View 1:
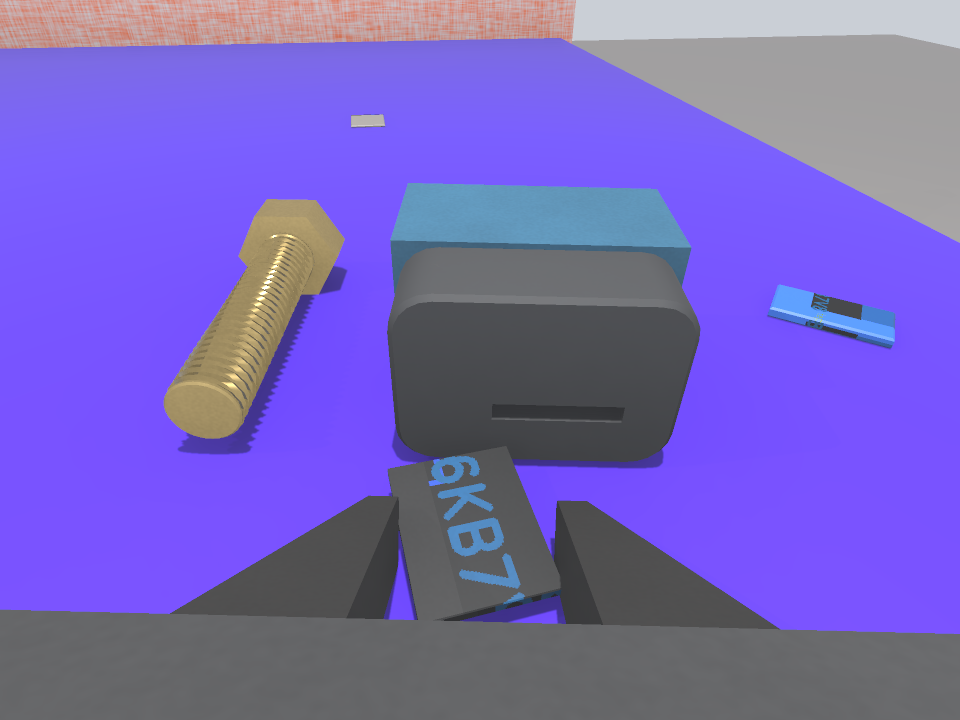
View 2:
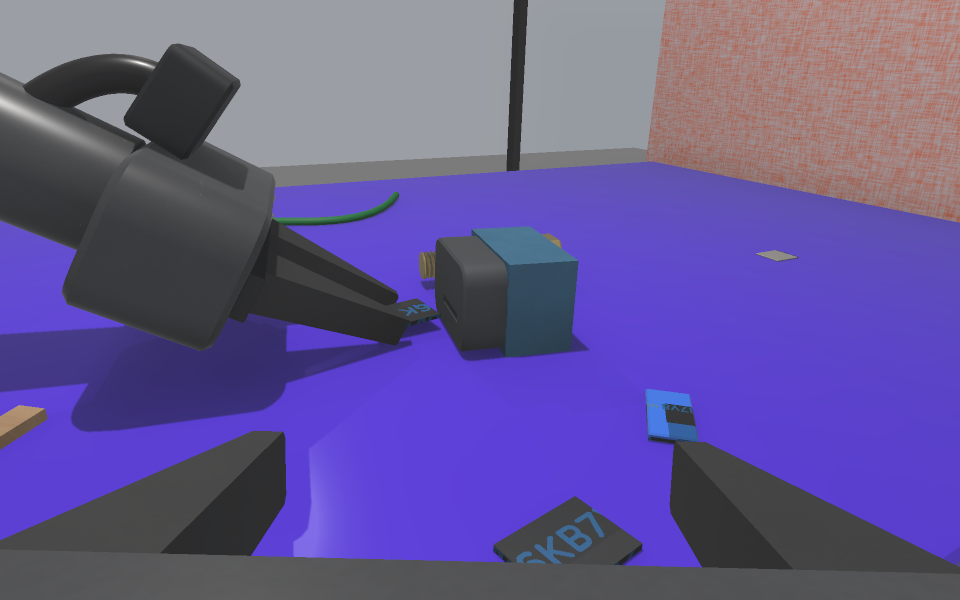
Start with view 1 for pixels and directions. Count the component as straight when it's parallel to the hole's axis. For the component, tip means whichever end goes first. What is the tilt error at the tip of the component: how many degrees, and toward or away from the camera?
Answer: 4° toward the camera
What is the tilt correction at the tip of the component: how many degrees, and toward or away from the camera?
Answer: 4° away from the camera
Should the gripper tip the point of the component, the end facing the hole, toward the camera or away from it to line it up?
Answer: Away from it
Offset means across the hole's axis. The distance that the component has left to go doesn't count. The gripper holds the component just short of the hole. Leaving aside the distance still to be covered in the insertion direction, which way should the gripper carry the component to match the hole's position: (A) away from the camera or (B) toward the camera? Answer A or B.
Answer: B
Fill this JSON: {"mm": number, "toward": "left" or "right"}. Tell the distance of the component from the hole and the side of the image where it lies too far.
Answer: {"mm": 21.9, "toward": "left"}
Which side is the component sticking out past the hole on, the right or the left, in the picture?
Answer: left
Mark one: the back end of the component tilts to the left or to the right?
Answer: right
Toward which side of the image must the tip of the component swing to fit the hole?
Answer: Right
